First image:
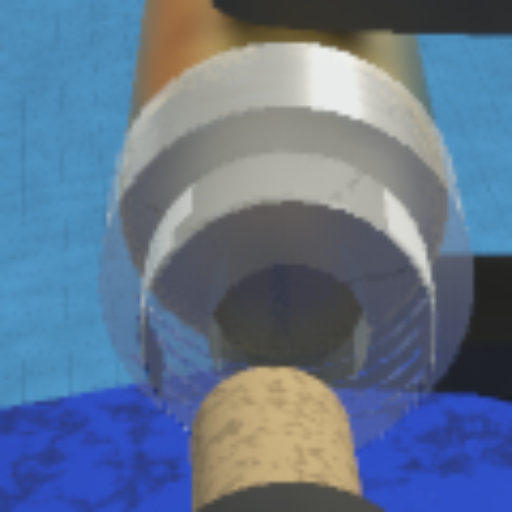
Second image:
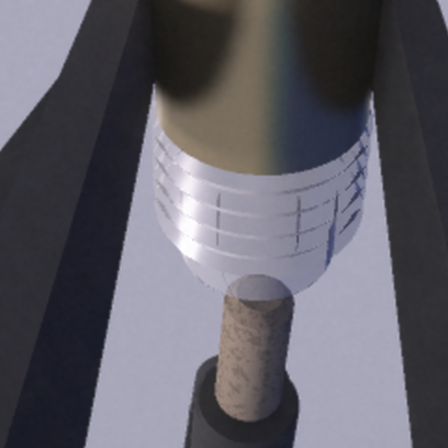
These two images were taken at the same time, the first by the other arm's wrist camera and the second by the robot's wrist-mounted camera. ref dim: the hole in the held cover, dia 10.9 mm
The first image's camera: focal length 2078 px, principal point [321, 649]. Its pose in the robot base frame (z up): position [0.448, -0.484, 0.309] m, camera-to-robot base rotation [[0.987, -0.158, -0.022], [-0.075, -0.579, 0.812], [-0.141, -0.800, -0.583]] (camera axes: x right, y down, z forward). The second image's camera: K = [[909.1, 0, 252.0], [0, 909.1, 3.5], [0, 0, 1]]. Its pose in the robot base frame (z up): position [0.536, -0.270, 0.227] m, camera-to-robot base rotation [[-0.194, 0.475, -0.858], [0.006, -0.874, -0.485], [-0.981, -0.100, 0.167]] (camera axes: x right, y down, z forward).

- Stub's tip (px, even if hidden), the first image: [269, 429]
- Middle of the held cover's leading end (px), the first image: [288, 338]
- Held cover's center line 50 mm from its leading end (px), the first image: [279, 89]
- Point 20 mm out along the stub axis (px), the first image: [257, 311]
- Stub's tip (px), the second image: [260, 292]
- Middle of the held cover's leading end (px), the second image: [257, 240]
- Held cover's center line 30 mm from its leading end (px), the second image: [264, 56]
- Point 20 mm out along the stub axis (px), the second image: [273, 184]
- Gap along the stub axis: 1.2 cm
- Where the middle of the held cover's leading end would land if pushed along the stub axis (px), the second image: [250, 301]
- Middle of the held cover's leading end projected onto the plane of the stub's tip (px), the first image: [298, 409]
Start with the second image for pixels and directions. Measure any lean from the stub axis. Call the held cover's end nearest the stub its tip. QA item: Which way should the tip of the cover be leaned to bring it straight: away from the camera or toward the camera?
The tip should be leaned 2.1° toward the camera.
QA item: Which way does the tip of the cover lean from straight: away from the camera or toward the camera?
The tip leans 2.1° away from the camera.
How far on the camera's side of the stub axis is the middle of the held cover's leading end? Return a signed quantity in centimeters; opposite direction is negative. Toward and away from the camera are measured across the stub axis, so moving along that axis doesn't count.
0.2
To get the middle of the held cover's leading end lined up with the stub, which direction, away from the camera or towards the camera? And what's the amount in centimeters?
Away, 0.2 cm
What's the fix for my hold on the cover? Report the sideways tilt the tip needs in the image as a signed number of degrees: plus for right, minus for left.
-3.1°
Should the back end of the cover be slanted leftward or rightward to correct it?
It should be slanted rightward.
